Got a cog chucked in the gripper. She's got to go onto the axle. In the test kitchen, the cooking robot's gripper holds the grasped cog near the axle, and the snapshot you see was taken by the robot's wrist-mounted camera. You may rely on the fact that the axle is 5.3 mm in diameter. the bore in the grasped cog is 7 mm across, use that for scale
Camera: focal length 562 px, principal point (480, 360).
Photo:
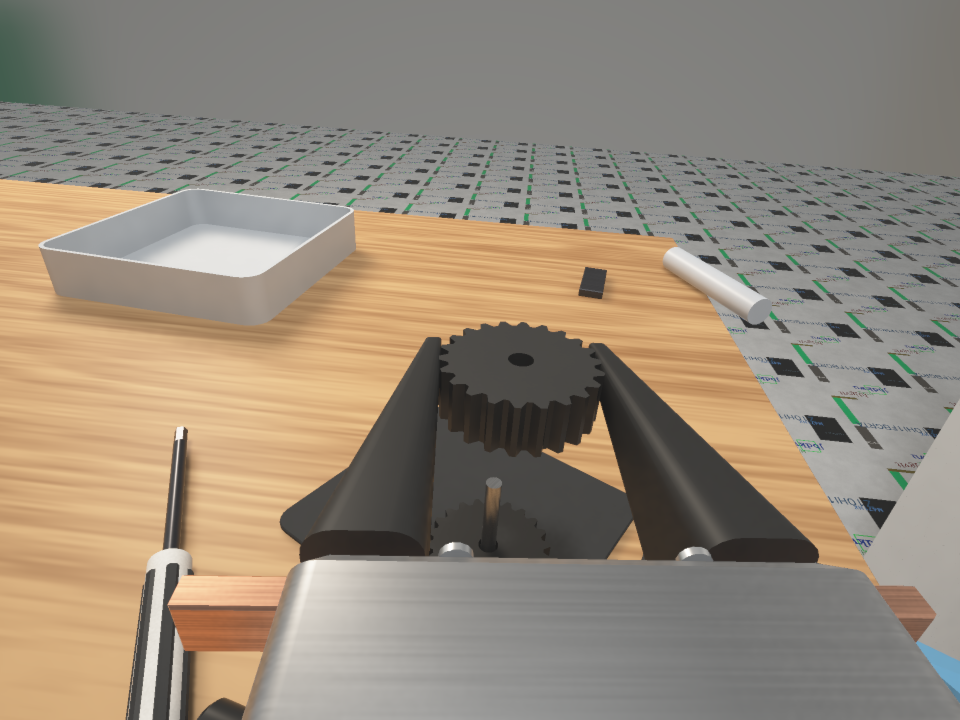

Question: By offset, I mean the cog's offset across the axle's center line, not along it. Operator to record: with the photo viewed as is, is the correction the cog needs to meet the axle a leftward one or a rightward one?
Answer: Leftward
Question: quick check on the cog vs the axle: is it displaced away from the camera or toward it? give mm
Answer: toward the camera, 7.3 mm
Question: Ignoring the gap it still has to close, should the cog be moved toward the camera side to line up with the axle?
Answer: No
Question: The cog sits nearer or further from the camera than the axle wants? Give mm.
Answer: Nearer, 7.3 mm.
